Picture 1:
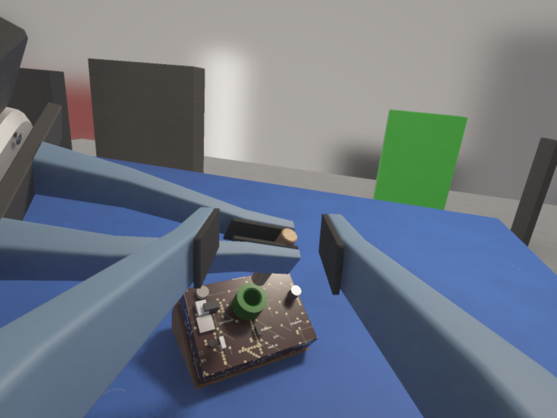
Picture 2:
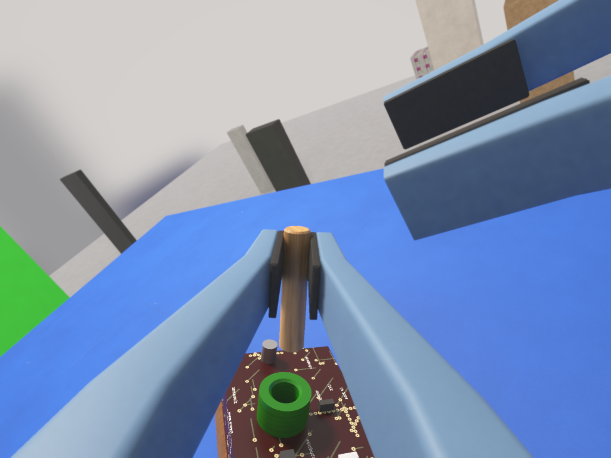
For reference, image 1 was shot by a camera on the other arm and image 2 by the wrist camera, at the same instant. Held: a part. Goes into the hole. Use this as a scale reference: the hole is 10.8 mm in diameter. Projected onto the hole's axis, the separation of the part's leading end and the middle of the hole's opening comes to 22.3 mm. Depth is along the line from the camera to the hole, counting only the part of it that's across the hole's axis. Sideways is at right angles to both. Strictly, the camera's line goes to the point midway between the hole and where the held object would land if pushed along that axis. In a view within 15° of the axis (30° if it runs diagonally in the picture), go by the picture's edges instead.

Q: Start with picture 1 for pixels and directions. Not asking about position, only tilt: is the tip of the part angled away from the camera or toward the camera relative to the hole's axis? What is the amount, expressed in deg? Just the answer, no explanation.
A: 5.5° toward
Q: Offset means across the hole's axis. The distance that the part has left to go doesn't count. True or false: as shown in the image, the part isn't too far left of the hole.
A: False
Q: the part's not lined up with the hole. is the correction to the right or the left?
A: to the right
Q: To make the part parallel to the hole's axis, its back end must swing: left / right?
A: Left
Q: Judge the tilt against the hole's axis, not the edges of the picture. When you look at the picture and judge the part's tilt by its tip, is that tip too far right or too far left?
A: The tip is too far left.
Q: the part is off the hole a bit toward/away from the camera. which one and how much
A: toward, 2 mm
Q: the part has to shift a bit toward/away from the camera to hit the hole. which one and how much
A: away, 2 mm
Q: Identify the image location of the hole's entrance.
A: (252, 297)
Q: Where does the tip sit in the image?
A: (258, 279)
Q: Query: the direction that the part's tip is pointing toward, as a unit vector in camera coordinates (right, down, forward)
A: [-0.41, 0.65, 0.64]
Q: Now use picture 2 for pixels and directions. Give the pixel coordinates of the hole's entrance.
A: (285, 390)
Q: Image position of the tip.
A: (291, 346)
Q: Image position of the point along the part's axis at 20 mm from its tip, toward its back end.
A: (294, 293)
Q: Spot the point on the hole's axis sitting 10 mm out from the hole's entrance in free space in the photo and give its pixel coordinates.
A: (288, 368)
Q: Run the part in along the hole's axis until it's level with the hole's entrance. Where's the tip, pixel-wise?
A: (285, 396)
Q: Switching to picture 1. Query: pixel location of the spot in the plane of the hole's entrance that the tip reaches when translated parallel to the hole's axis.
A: (247, 296)
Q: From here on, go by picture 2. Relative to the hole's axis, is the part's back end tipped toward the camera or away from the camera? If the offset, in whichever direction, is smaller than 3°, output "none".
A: Away
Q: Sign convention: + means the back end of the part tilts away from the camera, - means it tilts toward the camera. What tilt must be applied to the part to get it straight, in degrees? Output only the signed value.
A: -4.6
